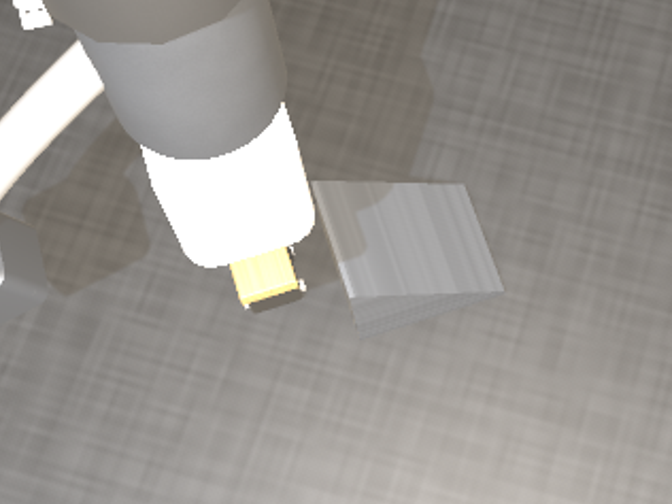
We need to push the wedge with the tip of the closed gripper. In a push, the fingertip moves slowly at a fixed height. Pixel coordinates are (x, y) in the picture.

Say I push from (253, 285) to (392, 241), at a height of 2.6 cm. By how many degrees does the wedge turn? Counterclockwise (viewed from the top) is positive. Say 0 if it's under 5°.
0
